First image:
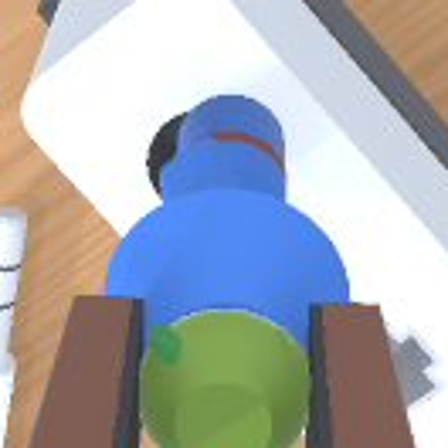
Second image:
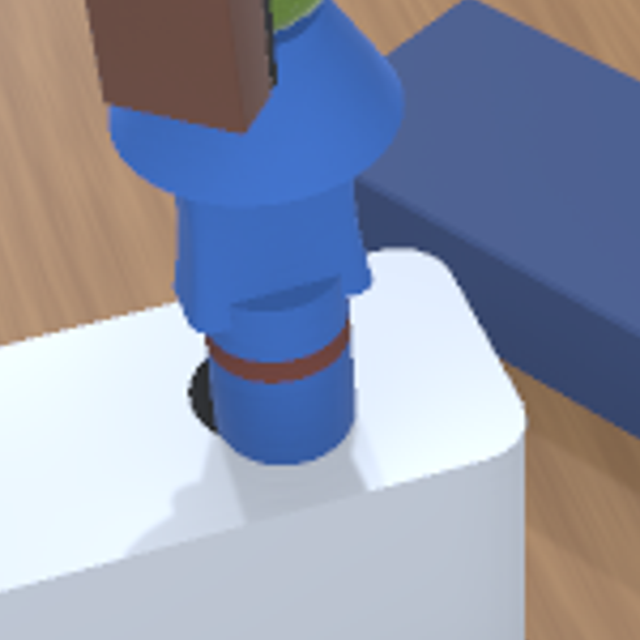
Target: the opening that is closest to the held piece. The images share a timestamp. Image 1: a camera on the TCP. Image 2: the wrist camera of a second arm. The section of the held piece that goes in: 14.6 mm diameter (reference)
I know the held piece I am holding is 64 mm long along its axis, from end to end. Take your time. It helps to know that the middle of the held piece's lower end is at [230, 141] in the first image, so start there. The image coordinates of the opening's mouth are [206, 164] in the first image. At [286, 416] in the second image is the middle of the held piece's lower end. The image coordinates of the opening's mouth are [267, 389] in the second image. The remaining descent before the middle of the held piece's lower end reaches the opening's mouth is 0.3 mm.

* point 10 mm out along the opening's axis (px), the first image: [203, 197]
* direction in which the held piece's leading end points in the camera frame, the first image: [0.02, -0.27, 0.96]
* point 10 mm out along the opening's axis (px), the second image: [261, 319]
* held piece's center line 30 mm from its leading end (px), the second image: [264, 197]
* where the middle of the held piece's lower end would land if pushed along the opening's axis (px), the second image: [286, 418]
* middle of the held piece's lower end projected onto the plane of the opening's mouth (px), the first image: [230, 140]

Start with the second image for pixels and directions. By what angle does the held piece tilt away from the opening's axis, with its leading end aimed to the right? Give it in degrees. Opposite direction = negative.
1

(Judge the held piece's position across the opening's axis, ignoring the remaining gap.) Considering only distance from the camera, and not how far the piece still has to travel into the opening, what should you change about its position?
Move it farther from the camera

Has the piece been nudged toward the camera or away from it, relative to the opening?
Toward it

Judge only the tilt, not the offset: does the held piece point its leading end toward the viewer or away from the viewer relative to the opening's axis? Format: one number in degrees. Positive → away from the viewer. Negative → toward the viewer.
0
